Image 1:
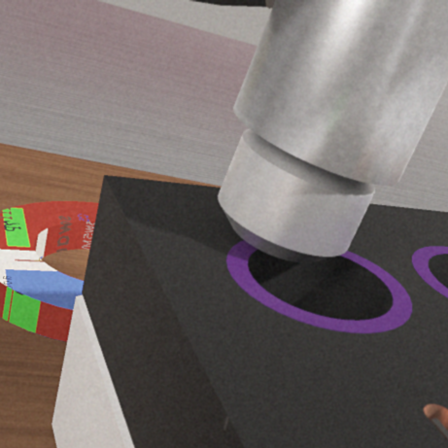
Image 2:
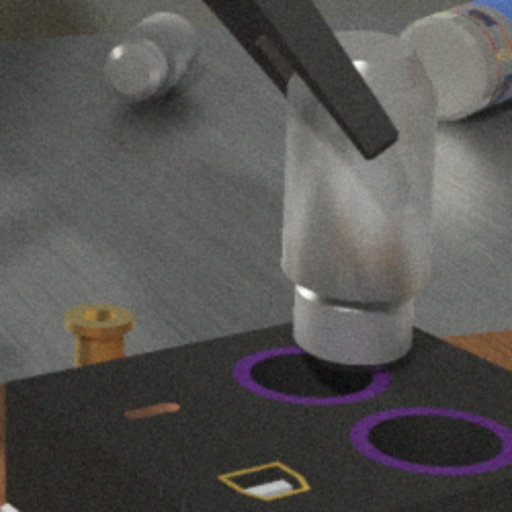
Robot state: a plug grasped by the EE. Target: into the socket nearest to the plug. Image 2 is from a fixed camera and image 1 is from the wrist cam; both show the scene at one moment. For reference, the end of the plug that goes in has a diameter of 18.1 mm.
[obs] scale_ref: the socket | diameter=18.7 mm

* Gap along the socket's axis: 1 mm
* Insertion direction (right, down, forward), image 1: [-0.32, 0.89, 0.33]
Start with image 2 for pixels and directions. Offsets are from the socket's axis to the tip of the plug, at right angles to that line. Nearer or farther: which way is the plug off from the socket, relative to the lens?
Farther
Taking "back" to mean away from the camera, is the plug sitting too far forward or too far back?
too far back
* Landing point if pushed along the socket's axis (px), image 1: [275, 243]
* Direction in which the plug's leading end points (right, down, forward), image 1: [-0.42, 0.86, 0.30]
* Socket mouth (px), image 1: [321, 279]
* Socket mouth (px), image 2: [311, 375]
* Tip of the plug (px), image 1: [277, 237]
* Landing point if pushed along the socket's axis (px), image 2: [351, 359]
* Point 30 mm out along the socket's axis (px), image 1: [399, 42]
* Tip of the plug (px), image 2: [351, 353]
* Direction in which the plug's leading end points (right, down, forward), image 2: [-0.01, 0.98, 0.19]
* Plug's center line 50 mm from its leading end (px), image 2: [364, 46]
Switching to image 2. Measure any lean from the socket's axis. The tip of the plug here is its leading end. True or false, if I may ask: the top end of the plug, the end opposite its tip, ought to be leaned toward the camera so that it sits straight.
False
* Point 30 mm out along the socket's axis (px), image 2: [312, 181]
